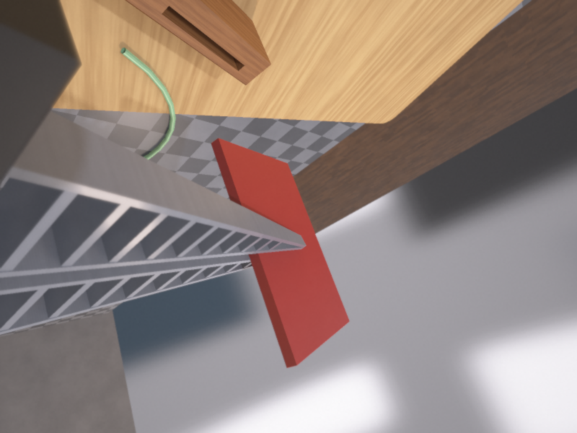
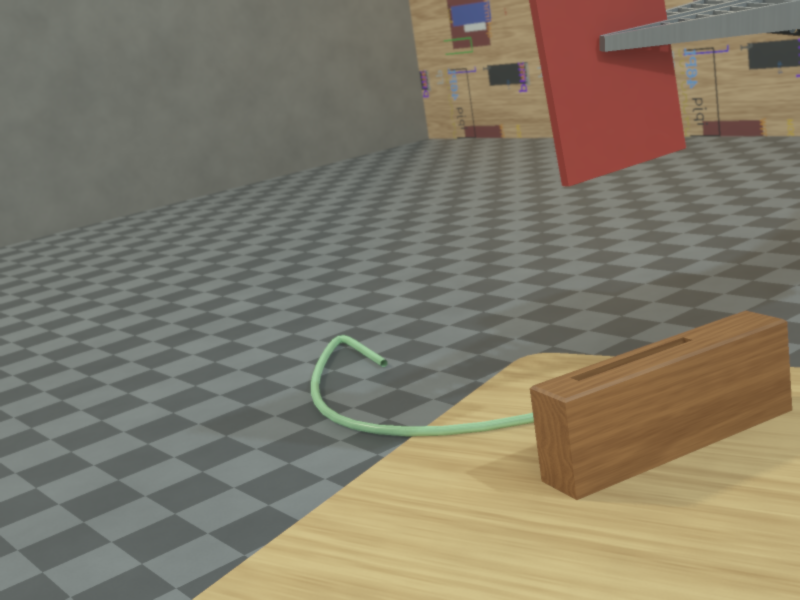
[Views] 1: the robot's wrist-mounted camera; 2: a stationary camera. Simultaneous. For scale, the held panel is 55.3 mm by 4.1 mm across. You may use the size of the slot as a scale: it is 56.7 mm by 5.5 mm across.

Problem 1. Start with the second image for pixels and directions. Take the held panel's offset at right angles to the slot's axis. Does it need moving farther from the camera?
Yes.
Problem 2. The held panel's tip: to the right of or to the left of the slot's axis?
right
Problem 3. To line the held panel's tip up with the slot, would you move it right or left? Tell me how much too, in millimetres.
left, 4.3 mm
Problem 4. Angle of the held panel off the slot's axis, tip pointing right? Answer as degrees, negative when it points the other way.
+3.5
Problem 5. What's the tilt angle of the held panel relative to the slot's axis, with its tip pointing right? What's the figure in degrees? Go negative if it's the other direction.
+3.5
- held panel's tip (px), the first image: (255, 154)
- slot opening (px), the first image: (208, 43)
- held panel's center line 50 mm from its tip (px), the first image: (292, 255)
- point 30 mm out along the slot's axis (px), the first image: (224, 86)
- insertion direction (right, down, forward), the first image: [-0.35, -0.90, 0.28]
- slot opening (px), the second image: (632, 358)
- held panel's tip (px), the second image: (625, 166)
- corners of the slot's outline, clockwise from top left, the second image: (569, 377), (683, 337), (692, 340), (578, 381)
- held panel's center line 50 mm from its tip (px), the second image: (603, 29)
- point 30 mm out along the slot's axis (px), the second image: (625, 284)
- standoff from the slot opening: 74.8 mm
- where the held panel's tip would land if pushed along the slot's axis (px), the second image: (644, 358)
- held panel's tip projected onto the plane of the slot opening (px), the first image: (210, 35)
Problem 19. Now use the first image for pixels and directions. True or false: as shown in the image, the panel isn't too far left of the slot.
True
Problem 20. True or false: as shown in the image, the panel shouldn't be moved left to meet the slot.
False
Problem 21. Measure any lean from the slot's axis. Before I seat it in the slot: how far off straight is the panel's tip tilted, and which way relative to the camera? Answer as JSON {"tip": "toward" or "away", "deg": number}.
{"tip": "toward", "deg": 3.5}
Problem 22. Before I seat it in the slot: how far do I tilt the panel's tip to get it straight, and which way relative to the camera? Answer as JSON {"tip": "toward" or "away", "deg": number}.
{"tip": "away", "deg": 3.5}
